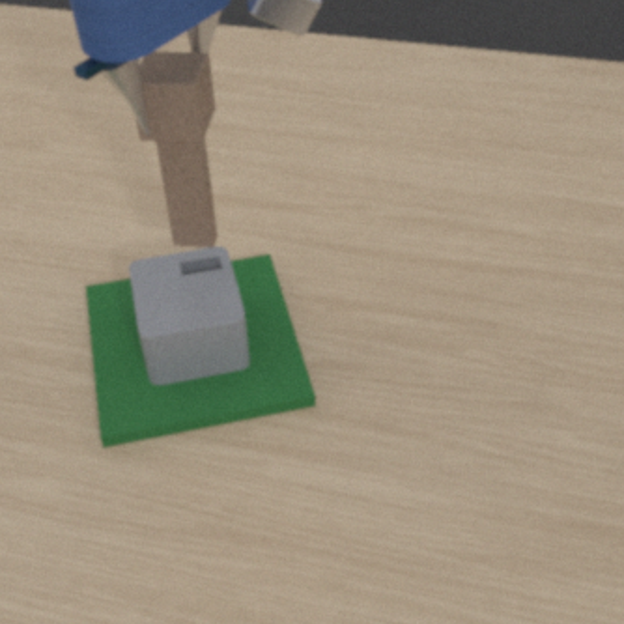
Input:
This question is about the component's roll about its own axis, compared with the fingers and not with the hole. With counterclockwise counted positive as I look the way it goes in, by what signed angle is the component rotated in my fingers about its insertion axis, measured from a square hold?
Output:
30°
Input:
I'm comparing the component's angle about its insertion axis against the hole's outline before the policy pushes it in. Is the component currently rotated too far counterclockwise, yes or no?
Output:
No.
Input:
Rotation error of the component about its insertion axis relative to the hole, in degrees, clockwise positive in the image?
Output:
+21
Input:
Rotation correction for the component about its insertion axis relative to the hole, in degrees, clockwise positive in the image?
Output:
-21
